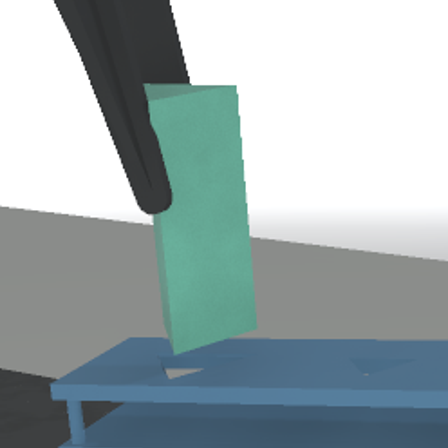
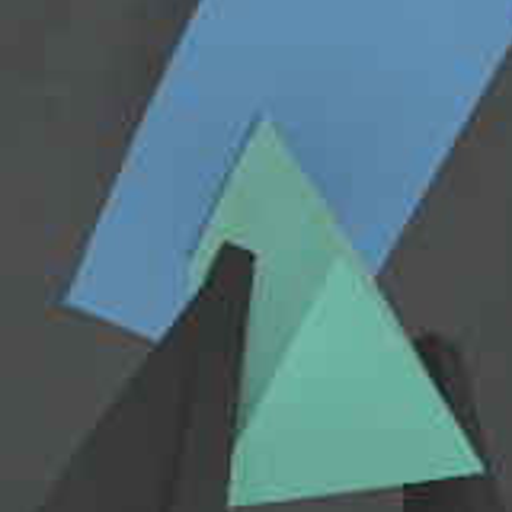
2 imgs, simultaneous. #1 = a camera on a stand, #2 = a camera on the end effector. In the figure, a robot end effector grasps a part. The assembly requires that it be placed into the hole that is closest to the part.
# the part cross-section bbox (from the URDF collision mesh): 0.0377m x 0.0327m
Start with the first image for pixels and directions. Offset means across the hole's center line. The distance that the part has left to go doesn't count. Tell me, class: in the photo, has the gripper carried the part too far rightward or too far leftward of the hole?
It has carried it too far rightward.
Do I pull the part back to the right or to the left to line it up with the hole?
left
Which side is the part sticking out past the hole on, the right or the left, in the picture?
right
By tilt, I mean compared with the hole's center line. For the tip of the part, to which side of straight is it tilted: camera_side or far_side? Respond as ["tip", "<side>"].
["tip", "far_side"]
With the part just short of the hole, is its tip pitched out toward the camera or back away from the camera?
Back away from the camera
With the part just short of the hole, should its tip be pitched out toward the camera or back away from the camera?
Out toward the camera
